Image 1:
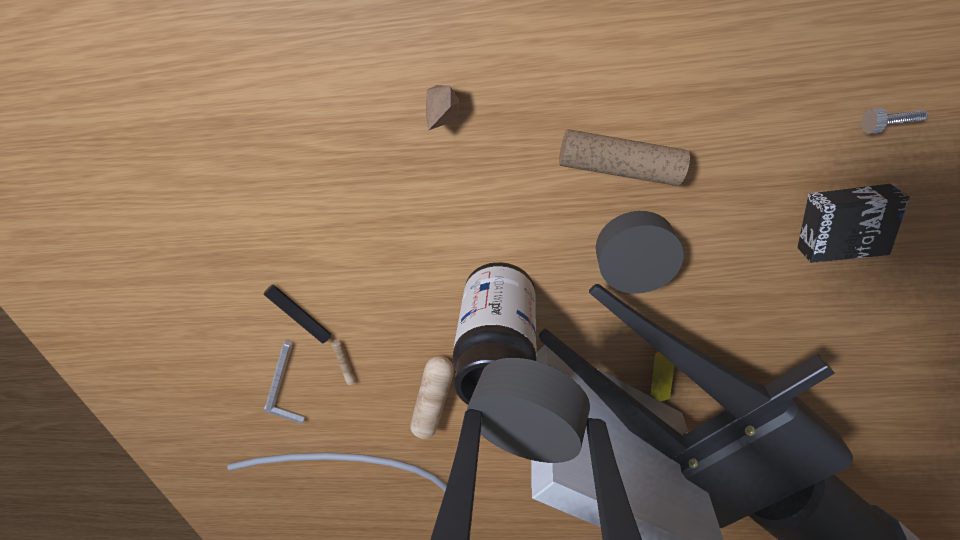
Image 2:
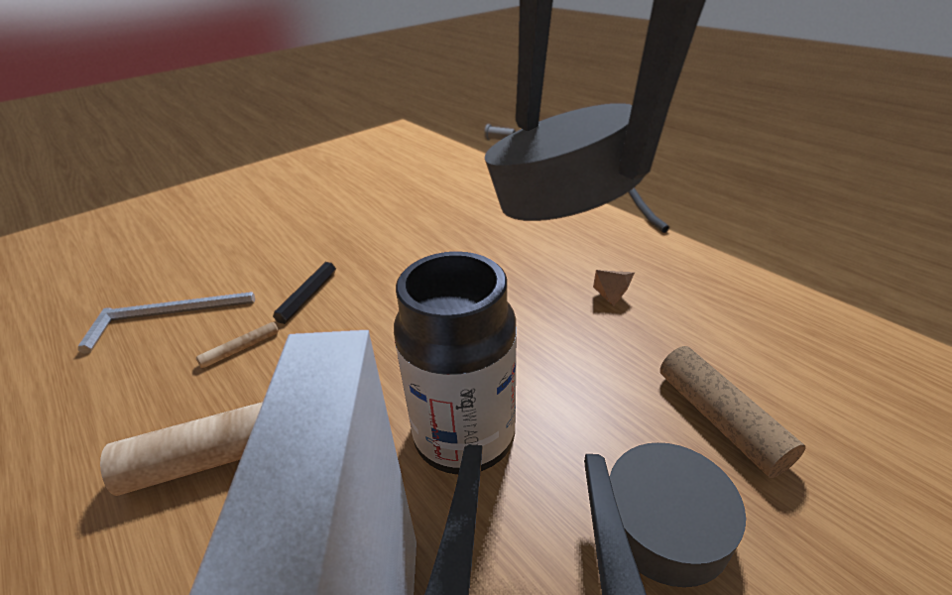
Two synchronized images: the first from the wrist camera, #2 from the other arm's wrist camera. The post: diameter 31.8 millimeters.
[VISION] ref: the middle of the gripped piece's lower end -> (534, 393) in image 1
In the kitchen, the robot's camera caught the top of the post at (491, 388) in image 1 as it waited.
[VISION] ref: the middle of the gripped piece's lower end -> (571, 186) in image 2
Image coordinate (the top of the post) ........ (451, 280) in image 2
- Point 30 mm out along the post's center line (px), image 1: (486, 451)
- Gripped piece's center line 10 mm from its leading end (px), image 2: (561, 149)
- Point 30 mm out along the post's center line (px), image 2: (442, 182)
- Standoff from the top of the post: 26 mm
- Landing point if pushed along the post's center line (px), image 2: (564, 271)
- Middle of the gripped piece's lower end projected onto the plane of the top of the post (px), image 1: (533, 339)
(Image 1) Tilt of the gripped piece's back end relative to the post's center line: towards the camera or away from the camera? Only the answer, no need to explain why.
Away
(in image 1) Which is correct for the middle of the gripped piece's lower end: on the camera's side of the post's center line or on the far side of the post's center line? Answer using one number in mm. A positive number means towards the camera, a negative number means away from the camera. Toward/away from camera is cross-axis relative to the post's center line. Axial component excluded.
+29
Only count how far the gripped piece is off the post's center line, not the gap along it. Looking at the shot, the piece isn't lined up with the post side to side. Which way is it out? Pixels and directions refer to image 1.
Right
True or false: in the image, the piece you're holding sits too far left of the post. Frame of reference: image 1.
False
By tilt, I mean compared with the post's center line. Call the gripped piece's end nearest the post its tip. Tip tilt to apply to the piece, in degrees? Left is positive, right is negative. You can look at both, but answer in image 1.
+15.6°
